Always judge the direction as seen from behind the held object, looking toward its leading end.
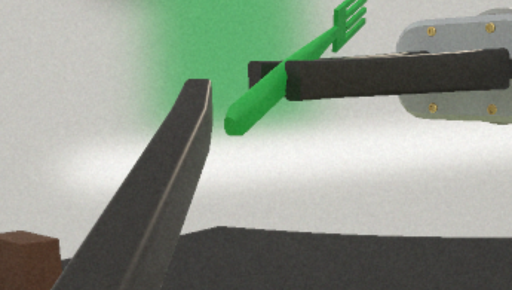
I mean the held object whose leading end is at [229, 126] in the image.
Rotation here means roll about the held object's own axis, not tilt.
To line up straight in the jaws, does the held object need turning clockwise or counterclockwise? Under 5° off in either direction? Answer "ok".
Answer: Clockwise
